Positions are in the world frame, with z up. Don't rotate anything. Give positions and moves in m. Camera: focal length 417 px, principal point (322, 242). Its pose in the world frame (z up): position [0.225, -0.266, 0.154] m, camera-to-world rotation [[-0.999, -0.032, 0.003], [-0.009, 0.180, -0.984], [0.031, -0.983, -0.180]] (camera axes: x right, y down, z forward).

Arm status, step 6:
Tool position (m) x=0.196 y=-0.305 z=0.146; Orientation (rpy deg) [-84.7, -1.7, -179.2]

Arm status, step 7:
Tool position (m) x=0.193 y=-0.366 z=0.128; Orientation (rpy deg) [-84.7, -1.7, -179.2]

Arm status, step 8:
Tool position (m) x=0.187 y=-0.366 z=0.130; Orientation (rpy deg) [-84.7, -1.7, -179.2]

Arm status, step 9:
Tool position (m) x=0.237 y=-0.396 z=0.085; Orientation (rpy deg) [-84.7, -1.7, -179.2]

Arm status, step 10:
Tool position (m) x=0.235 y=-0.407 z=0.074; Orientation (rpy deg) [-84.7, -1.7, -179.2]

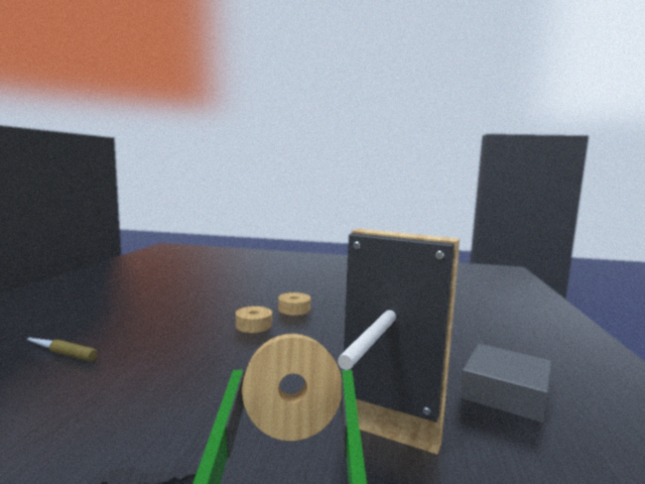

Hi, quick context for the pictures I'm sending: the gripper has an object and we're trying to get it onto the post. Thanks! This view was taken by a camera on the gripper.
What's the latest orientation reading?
[-84.7, -1.7, -179.2]
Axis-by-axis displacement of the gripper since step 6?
x=0.039 y=-0.102 z=-0.072
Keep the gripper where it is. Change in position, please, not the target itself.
x=0.000 y=0.000 z=0.000
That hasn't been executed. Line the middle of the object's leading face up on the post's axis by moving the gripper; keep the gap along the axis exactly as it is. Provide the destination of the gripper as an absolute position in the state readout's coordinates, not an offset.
x=0.223 y=-0.401 z=0.076
